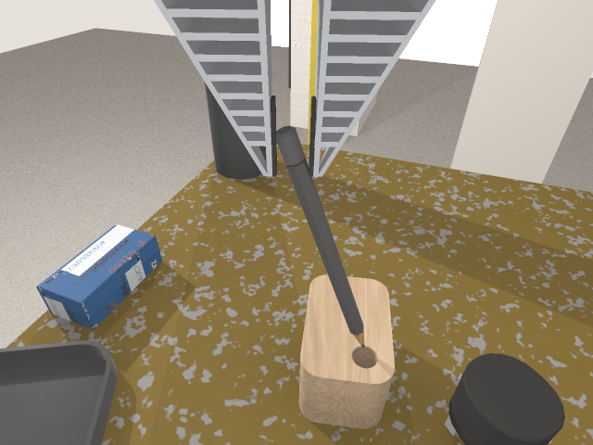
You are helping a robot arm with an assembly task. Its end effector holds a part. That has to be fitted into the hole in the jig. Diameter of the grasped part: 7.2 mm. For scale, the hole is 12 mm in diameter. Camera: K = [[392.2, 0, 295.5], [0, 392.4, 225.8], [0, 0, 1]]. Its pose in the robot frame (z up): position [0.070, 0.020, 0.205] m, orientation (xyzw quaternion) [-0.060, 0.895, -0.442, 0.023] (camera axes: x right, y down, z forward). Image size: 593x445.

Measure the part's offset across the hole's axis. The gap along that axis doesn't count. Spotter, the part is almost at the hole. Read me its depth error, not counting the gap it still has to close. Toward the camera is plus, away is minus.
-3.9 mm
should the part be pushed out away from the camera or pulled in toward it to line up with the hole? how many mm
pulled in toward the camera, 3.9 mm
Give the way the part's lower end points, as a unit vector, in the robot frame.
[-0.32, -0.03, -0.95]
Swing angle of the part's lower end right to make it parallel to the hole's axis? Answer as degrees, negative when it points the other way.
-18
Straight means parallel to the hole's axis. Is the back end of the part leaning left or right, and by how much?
Left, 18°
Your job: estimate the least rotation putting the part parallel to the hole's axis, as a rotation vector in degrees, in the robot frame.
[2, -19, 0]
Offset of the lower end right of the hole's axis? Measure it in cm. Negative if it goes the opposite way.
-0.14
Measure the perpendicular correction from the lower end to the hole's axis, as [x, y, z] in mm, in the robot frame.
[-0.7, 4.1, 0.0]
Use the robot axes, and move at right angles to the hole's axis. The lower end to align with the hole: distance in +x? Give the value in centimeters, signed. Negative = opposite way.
-0.07
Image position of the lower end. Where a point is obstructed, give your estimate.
(363, 347)
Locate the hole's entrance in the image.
(365, 356)
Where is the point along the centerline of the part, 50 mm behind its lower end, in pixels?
(337, 276)
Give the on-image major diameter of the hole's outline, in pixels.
26 px
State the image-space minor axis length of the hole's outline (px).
21 px
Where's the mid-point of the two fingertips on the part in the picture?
(292, 173)
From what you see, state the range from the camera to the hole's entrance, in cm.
20.0 cm
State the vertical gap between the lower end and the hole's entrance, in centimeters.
0.15 cm
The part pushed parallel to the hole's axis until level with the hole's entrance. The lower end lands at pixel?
(363, 349)
